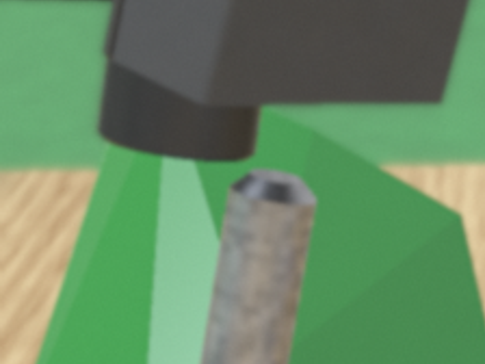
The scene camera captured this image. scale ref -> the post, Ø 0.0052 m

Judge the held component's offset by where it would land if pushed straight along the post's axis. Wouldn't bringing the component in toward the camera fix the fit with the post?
Yes
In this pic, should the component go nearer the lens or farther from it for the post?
Nearer
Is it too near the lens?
No
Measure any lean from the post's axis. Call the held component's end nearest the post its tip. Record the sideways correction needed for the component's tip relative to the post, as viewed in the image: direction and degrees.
Left, 2°
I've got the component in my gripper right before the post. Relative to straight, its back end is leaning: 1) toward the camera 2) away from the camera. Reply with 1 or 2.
2
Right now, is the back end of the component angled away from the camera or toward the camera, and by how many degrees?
Away from the camera, 3 degrees
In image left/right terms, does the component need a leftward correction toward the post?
No
